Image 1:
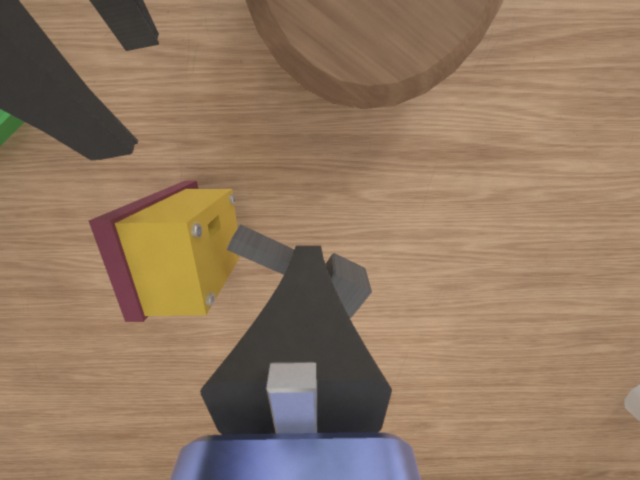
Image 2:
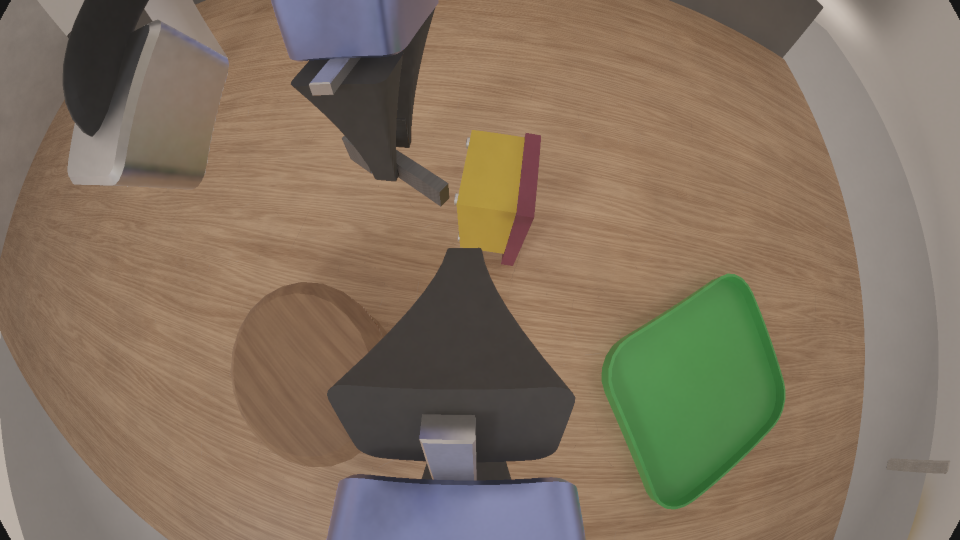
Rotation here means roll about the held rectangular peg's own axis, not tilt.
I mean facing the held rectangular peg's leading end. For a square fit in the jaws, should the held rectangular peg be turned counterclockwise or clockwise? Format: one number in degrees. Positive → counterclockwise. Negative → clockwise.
-6.1
